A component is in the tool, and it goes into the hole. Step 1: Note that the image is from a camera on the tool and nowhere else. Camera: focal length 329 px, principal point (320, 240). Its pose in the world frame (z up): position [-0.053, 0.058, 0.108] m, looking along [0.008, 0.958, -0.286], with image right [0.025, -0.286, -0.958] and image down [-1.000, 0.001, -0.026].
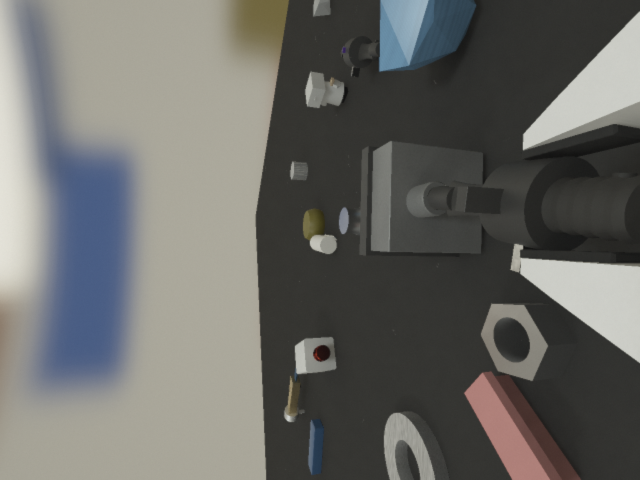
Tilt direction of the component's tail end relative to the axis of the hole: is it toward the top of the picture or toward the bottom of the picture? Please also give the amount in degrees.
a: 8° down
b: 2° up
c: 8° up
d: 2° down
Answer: a
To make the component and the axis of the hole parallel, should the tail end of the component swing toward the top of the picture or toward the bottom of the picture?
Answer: up
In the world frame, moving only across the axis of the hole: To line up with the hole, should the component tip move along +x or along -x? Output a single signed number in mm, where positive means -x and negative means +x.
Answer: -1.4
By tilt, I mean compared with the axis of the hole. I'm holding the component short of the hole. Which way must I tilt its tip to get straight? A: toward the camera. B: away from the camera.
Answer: A
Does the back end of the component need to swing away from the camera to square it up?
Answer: Yes
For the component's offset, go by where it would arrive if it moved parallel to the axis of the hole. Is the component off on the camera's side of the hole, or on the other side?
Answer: the camera's side
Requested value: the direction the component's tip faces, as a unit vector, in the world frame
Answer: [0.16, 0.98, -0.07]
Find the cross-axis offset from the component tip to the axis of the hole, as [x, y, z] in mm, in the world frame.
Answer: [1.4, 0.0, -6.6]
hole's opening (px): (437, 198)
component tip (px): (437, 197)
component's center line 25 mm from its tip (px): (484, 200)
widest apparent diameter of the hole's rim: 23 px
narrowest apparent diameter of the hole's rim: 20 px
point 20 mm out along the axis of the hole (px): (474, 191)
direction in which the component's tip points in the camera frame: [-0.21, -0.16, 0.97]
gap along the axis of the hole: 9.2 mm
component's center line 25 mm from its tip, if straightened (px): (491, 187)
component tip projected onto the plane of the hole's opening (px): (422, 200)
